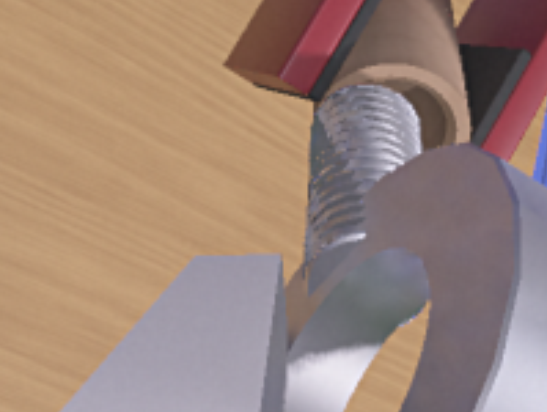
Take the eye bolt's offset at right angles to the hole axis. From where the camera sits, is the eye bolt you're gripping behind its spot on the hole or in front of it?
In front

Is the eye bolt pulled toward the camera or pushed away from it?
pulled

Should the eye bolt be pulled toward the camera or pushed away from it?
pushed

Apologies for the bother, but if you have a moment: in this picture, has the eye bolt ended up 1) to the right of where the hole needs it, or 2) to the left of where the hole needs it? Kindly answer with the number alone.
2
